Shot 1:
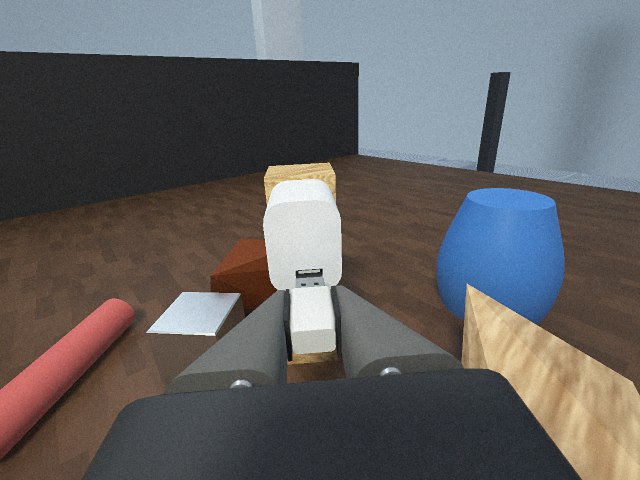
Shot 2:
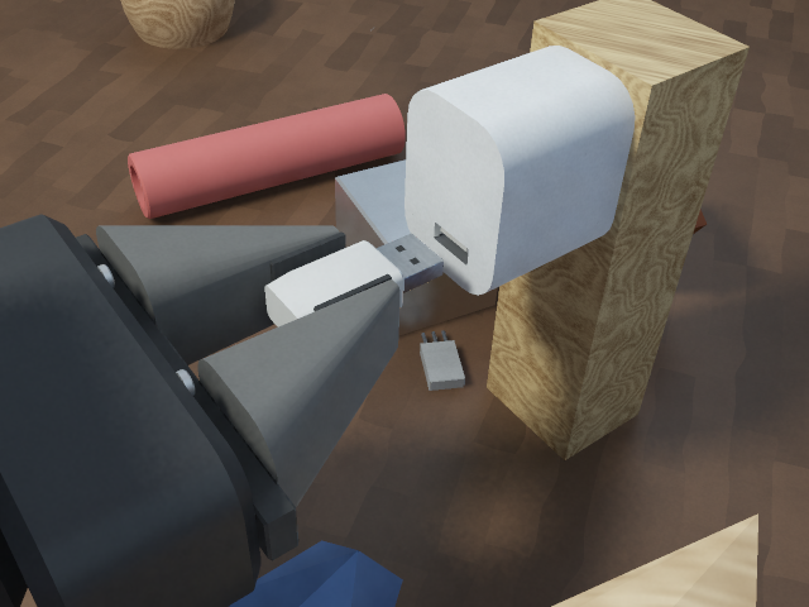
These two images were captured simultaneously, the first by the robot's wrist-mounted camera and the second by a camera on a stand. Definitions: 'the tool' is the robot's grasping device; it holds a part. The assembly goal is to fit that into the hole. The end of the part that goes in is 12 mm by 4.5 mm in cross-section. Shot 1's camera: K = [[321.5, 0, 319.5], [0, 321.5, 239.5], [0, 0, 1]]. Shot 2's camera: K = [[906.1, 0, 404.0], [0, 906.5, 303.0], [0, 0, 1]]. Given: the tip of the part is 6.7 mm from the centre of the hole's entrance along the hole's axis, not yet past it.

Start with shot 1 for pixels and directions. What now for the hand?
It's lined up and straight, so push it straight in.
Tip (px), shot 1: (309,281)
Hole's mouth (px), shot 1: (309,274)
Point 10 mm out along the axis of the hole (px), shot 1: (310,285)
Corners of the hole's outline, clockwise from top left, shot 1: (295,270), (322,268), (323,277), (296,279)
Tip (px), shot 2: (427,253)
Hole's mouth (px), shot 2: (450,243)
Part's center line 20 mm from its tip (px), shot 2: (353,286)
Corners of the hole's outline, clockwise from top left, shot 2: (434,221), (468,249), (467,266), (433,238)
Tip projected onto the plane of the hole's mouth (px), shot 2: (450,243)
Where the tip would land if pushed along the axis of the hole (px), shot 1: (309,274)
